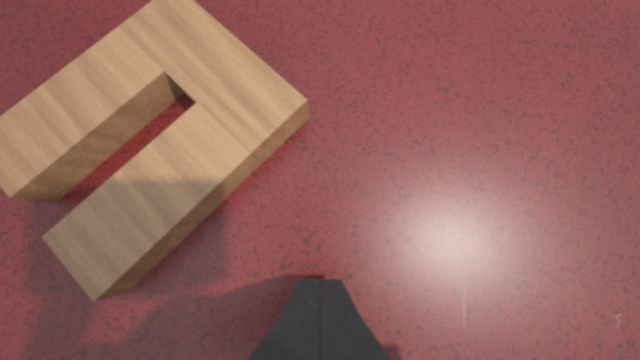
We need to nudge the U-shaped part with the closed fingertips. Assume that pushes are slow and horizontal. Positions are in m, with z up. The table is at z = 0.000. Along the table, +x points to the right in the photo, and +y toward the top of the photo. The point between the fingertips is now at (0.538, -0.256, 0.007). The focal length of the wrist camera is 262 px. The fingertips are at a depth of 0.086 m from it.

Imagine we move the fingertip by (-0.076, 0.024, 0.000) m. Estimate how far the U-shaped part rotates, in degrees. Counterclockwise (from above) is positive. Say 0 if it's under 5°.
-28
